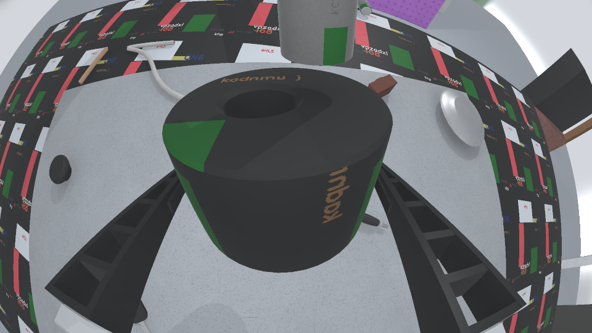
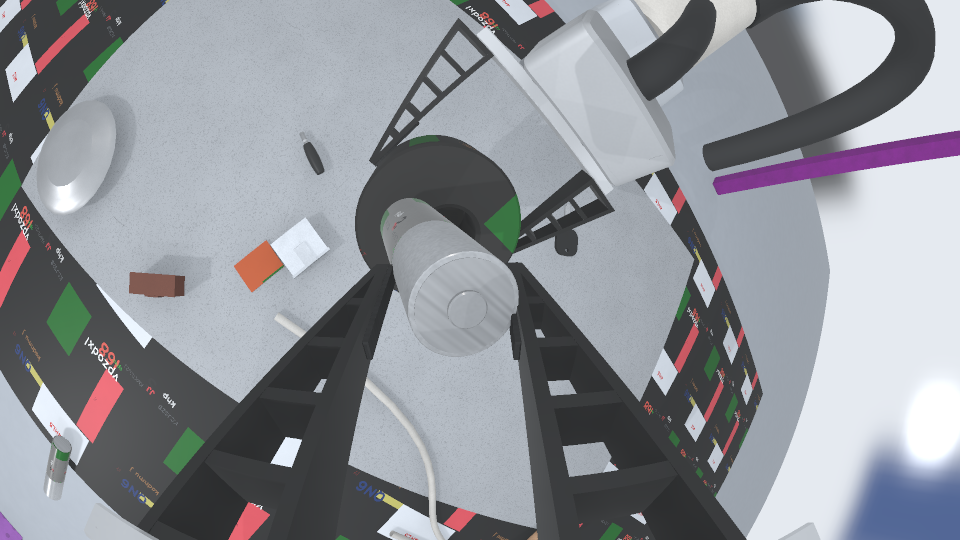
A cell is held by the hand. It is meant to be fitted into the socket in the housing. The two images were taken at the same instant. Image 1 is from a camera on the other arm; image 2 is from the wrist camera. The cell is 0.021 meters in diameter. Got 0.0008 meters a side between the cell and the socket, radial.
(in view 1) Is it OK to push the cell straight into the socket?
Not yet. Tilt the cell's tail end 2° to the right and 11° further from the camera, pivoting on its tip. Shift the cell 17.0 mm to the left and 4.7 mm nearer to the camera. Then guide it straight in.
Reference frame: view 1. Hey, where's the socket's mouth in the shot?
(259, 97)
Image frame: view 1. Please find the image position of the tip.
(316, 51)
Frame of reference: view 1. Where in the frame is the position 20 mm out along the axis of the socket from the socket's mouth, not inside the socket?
(254, 30)
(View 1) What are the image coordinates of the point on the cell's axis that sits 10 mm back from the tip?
(317, 19)
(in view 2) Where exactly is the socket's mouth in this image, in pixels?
(448, 235)
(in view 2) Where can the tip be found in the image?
(409, 226)
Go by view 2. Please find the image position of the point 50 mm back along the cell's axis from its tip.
(440, 271)
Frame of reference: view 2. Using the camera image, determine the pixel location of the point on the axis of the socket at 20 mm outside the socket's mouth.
(454, 254)
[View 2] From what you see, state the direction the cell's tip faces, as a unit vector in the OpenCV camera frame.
[-0.33, -0.32, 0.89]
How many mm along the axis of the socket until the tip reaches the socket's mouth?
12.6 mm
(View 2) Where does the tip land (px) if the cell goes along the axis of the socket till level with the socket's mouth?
(409, 216)
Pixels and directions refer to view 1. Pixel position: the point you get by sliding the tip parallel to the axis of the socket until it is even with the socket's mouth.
(315, 90)
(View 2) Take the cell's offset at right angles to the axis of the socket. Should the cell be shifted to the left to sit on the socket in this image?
No
